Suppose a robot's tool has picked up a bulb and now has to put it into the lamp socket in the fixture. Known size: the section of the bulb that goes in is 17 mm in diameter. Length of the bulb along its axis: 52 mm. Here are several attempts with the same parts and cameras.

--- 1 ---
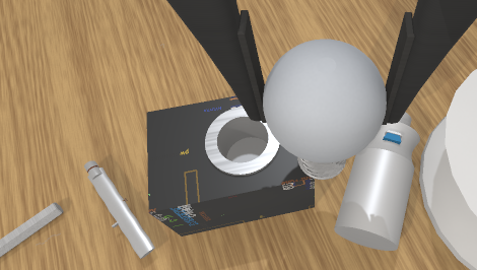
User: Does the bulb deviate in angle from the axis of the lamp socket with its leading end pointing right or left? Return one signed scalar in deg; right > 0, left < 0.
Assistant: 0.0
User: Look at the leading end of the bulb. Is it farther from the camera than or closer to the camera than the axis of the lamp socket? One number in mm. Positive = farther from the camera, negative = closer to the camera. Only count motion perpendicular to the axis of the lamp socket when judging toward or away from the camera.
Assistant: -12.1
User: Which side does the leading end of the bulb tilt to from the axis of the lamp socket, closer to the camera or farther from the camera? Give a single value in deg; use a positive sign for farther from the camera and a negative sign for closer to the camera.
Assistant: 0.0
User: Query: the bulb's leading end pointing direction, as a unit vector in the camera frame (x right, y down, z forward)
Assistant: [-0.01, 0.48, 0.88]

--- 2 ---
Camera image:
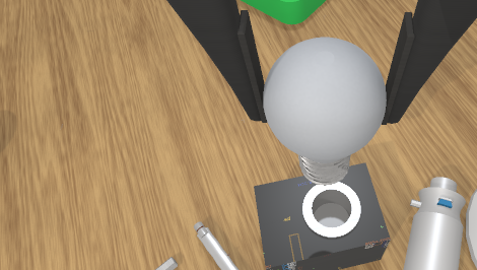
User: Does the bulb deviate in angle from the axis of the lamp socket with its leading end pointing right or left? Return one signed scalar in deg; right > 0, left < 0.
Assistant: 0.0
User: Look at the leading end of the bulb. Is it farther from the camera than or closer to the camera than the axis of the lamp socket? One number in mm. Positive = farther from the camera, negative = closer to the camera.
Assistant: -3.1
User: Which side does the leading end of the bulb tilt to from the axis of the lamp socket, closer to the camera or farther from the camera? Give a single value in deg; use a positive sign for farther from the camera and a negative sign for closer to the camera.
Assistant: 0.0
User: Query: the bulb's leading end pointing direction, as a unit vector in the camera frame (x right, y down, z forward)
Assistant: [0.02, 0.55, 0.84]

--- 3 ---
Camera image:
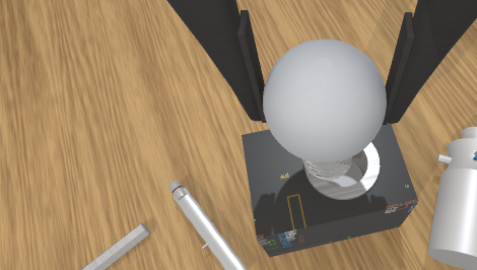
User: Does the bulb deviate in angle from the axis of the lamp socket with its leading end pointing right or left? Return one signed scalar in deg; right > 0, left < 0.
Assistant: 2.1
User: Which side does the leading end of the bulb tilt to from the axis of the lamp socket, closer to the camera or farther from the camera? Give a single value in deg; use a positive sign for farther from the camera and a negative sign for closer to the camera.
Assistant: 0.1
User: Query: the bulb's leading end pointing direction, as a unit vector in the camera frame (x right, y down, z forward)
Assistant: [0.04, 0.48, 0.88]

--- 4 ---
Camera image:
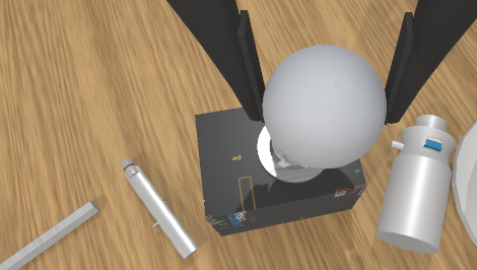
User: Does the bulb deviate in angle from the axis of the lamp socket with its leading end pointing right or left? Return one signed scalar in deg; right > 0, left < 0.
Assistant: -10.9
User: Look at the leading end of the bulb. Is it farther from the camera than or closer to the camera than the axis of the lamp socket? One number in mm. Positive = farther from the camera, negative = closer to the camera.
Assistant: 0.1
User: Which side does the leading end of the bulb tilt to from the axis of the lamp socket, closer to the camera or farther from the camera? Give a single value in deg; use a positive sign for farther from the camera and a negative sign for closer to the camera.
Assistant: 6.8
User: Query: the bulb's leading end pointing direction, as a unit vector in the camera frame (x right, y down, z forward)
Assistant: [-0.26, 0.30, 0.92]

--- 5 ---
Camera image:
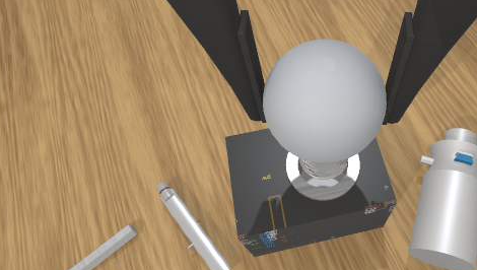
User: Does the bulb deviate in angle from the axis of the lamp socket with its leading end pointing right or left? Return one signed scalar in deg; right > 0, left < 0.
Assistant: -0.3
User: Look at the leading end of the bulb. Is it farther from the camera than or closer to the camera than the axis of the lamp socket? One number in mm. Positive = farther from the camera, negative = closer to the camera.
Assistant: -0.2
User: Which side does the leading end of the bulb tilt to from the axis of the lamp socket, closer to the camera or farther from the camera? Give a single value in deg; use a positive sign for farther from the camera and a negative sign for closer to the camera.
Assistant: 0.1
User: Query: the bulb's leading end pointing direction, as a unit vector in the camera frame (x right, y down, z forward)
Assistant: [0.01, 0.47, 0.88]

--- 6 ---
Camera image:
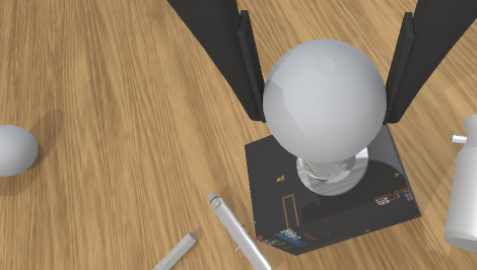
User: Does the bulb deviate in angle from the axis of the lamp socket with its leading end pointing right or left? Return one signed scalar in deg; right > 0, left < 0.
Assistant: -19.4
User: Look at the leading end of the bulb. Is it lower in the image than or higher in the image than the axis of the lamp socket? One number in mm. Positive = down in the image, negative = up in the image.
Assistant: 1.2
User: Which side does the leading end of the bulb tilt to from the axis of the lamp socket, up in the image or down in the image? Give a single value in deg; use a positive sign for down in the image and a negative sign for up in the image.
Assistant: 0.3
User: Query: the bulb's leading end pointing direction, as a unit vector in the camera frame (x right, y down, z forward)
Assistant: [0.01, 0.47, 0.88]

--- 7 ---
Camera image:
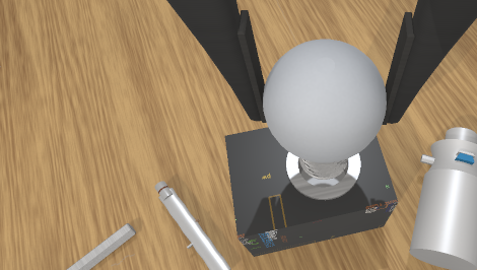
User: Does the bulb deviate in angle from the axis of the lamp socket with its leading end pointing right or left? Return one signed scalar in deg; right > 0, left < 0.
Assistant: 0.0
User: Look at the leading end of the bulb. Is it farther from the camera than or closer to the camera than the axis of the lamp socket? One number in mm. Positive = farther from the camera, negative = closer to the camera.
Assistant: 0.0
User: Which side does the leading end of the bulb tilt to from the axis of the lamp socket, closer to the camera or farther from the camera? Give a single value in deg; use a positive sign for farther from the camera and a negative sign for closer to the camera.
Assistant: 0.0
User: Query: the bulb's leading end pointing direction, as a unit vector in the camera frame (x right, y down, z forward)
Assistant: [0.01, 0.47, 0.88]

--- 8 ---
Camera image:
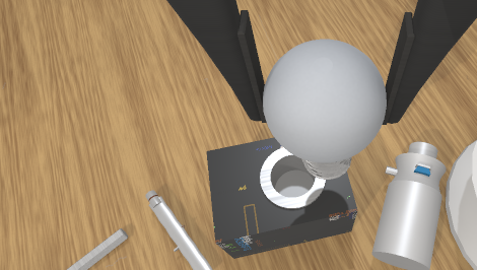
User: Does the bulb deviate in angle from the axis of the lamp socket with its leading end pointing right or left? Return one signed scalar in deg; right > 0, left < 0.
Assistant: 1.9
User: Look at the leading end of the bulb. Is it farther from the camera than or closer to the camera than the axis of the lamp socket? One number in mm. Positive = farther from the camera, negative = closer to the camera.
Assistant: -3.2
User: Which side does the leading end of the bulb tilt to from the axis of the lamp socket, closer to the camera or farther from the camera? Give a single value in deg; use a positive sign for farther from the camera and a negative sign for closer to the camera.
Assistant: -0.2
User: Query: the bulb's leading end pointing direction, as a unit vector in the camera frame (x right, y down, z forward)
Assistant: [0.04, 0.47, 0.88]
